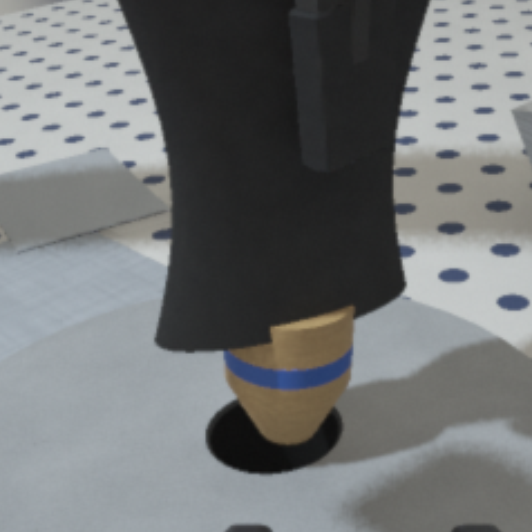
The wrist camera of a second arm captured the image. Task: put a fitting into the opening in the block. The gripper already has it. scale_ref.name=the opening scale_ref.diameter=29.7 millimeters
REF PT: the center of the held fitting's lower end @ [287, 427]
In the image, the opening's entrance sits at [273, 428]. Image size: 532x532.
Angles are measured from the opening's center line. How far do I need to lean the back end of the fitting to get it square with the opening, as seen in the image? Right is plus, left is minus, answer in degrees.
-5.5°
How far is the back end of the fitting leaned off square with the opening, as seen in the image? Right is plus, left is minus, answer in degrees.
5.5°
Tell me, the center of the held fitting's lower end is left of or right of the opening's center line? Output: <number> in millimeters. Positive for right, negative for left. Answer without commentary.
3
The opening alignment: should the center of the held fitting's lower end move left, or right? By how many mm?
Left, 3 mm
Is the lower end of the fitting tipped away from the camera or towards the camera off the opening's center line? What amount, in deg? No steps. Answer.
Towards, 1.3 degrees
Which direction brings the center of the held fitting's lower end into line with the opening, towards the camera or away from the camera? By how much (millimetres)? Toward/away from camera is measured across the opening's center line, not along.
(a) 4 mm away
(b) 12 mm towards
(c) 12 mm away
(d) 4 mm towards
a
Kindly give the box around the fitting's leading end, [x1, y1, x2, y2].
[260, 412, 315, 444]
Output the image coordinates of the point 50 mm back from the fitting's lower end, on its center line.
[288, 202]
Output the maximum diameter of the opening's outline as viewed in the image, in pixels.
129 px
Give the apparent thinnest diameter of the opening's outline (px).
79 px
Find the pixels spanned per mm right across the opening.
4.4
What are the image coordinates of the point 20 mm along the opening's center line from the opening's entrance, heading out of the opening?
[264, 354]
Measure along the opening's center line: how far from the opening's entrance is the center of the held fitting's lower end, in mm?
3 mm
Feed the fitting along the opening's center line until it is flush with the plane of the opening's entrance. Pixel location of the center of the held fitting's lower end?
[289, 439]
